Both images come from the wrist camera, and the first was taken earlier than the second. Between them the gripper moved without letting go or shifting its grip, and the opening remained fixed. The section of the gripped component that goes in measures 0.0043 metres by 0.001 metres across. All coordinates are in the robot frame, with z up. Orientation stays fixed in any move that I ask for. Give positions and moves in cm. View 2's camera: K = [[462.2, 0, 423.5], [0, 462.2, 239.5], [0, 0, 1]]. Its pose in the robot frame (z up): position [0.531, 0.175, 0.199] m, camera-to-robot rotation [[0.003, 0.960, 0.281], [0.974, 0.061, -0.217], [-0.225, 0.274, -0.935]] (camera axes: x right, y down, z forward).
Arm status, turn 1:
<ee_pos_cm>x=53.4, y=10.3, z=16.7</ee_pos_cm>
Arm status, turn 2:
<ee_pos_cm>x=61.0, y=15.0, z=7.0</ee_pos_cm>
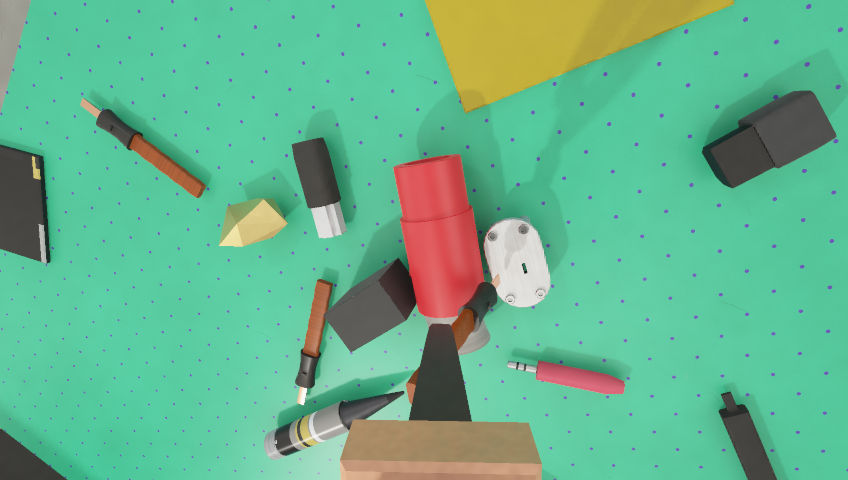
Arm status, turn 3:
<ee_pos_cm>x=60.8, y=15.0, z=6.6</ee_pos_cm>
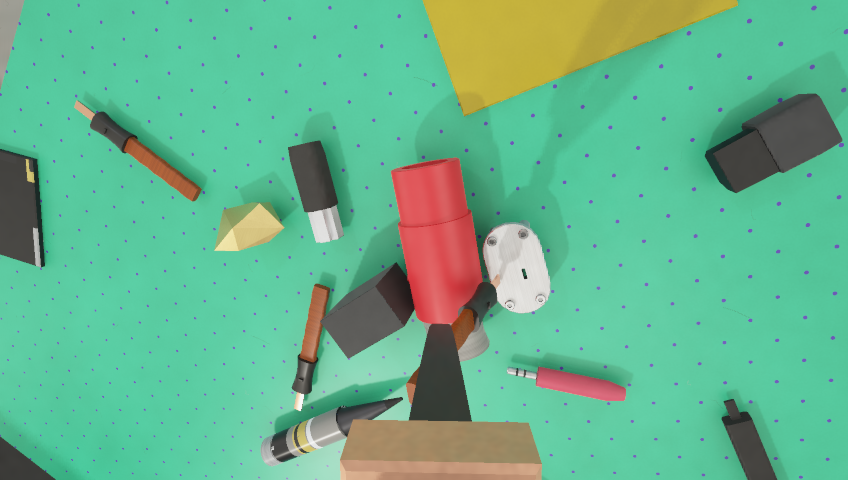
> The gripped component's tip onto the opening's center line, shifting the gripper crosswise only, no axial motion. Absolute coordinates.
x=60.5, y=16.0, z=6.6

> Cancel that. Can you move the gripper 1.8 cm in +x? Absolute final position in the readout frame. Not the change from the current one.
x=62.6, y=15.0, z=6.6
